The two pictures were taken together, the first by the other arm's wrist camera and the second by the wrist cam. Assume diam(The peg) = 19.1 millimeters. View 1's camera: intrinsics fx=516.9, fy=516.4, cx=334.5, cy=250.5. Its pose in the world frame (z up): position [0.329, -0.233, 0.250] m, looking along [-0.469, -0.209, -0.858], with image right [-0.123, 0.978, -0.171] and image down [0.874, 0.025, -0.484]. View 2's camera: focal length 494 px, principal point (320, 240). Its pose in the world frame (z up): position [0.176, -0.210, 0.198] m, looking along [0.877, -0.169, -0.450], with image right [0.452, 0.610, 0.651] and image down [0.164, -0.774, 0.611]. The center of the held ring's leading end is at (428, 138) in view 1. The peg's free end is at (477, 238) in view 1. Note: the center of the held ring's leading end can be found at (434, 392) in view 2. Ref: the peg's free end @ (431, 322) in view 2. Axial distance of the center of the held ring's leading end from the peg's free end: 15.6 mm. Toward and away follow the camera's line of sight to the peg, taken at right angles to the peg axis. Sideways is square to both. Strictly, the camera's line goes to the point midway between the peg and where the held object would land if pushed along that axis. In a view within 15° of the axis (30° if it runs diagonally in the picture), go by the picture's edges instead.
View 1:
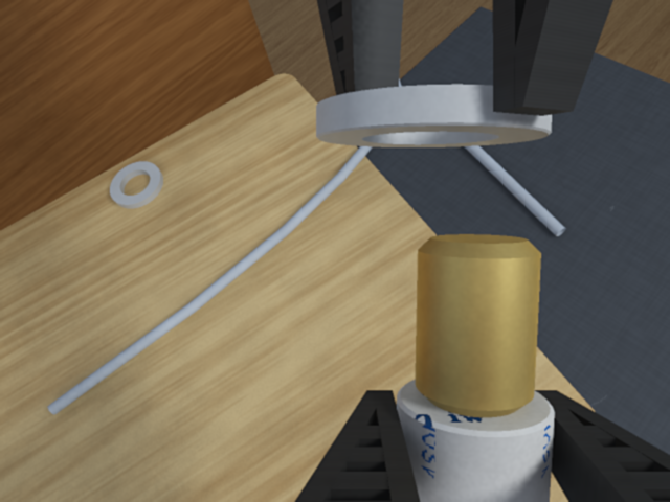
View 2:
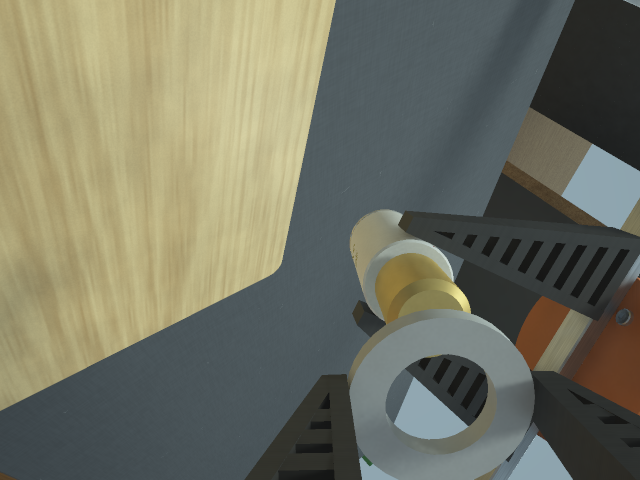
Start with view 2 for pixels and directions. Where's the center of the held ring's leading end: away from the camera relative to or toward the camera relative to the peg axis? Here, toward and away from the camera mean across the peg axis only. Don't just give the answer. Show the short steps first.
View 2: leading end at (434, 392), peg at (431, 322)
View 1: leading end at (428, 138), peg at (477, 238)
Let g be the gap along the axis, d the offset away from view 2's camera, and s the offset to the right in view 2
s ≈ -6.0 mm
In view 2 it looks 11.9 mm out along the axis: 0.44 g + 0.9 d + 0.05 s = 11.9
In view 1 it looks 15.2 mm out along the axis: 1.0 g - 0.09 d - 0.03 s = 15.2
Solving: g = 15.6 mm, d = 6.0 mm
Answer: Away
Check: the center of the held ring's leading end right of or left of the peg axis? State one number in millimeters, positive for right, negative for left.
-6.0
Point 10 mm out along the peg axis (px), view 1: (480, 175)
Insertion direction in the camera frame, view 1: [0.00, 0.99, 0.12]
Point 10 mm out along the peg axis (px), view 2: (442, 341)
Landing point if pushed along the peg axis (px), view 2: (418, 356)
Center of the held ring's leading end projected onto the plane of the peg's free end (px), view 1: (426, 239)
